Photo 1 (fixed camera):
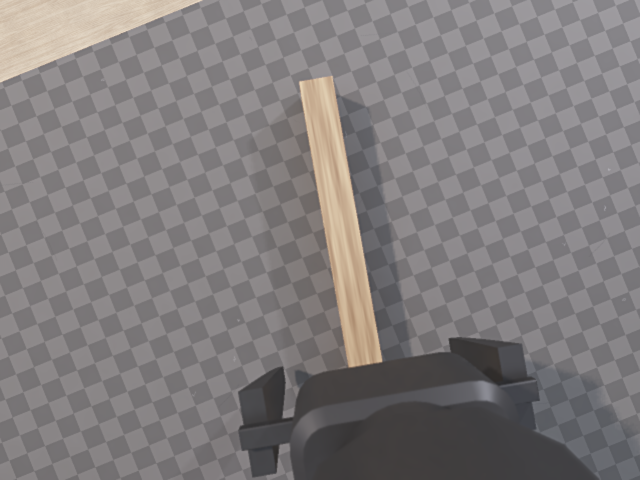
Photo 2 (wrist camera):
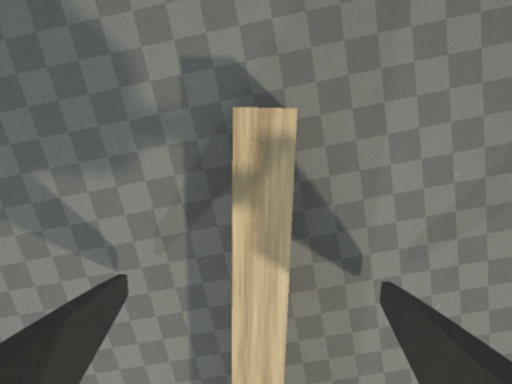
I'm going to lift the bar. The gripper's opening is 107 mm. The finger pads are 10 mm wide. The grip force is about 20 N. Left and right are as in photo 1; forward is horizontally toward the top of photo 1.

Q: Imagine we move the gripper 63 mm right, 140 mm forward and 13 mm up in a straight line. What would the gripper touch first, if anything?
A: The bar
